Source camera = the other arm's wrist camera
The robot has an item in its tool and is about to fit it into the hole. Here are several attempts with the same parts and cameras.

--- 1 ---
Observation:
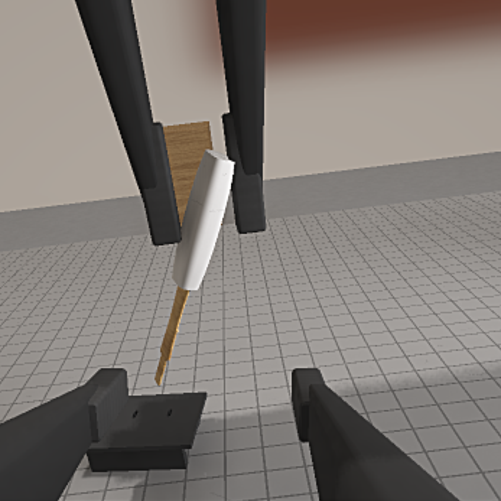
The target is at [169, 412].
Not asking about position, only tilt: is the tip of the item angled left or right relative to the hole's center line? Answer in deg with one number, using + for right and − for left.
-23
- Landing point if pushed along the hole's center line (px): [164, 413]
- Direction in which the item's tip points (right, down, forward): [-0.31, 0.81, 0.49]
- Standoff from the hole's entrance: 11.4 mm

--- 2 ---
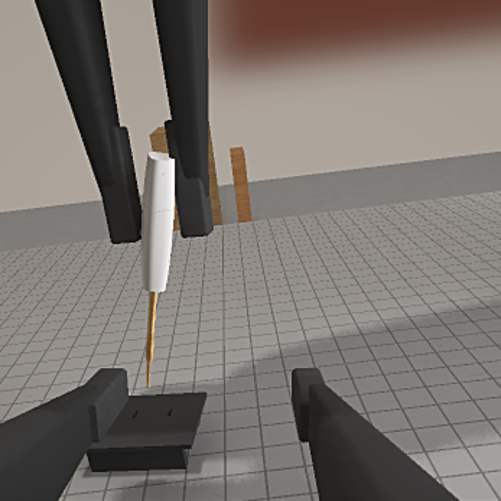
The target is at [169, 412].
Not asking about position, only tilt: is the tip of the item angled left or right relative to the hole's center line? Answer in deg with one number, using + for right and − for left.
-14
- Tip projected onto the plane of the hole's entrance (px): [153, 407]
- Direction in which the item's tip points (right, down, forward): [-0.16, 0.82, 0.55]
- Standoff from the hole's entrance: 9.0 mm

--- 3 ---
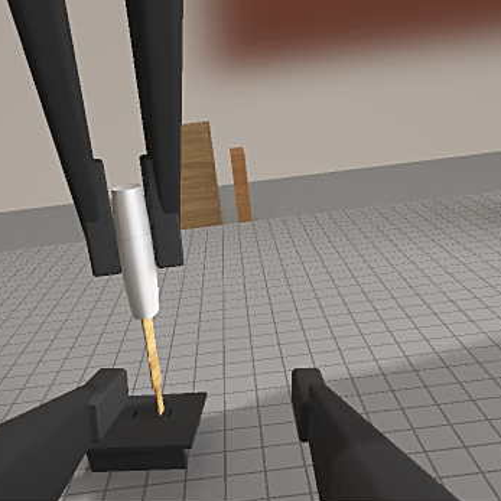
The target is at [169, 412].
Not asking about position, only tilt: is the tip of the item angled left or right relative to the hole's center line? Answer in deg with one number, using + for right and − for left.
-3
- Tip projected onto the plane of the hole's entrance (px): [161, 412]
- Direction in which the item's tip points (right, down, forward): [0.04, 0.87, 0.50]
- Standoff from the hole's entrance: 0.2 mm

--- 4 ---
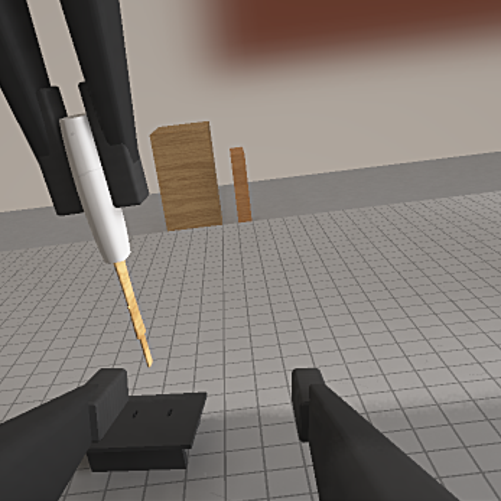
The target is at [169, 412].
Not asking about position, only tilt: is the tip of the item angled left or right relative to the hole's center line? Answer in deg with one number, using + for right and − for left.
3
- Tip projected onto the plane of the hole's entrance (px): [161, 413]
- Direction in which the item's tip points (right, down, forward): [0.15, 0.83, 0.53]
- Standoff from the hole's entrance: 17.8 mm
